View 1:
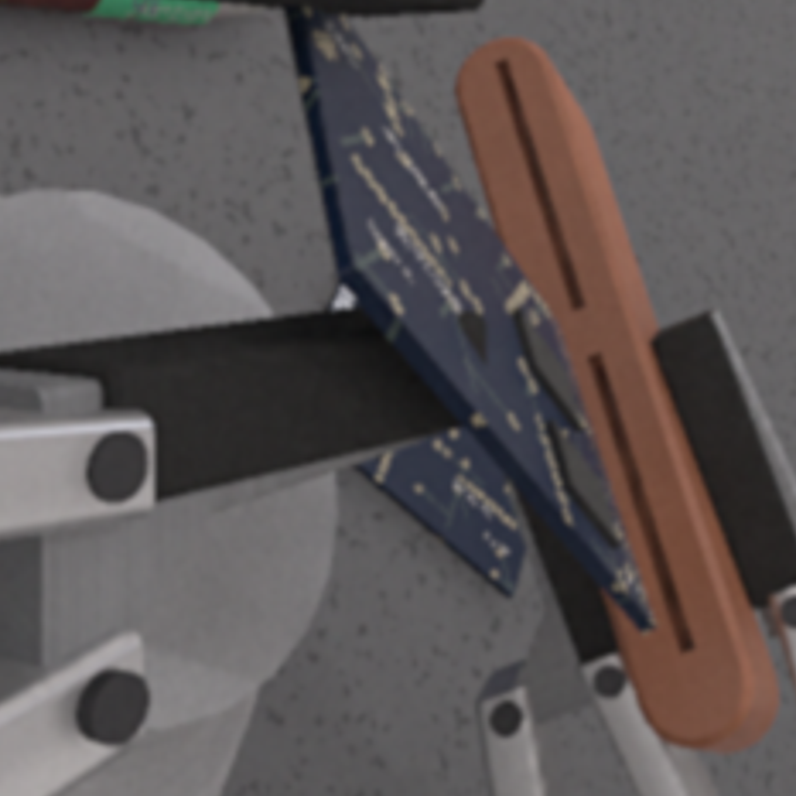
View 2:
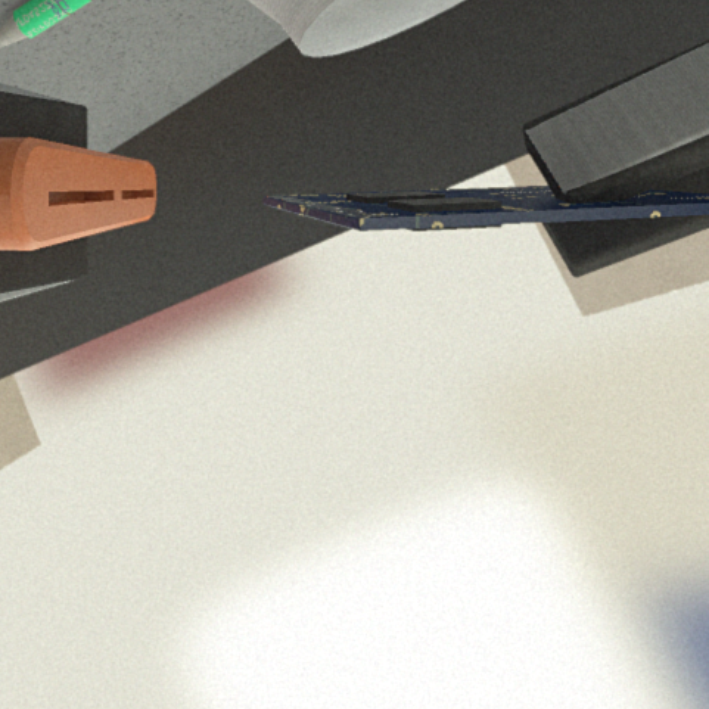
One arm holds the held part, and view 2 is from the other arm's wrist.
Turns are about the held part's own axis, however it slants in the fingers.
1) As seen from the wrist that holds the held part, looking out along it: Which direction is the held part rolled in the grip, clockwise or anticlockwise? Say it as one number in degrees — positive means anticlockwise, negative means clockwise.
32

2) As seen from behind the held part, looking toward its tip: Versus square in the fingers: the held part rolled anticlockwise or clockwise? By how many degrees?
anticlockwise, 32 degrees
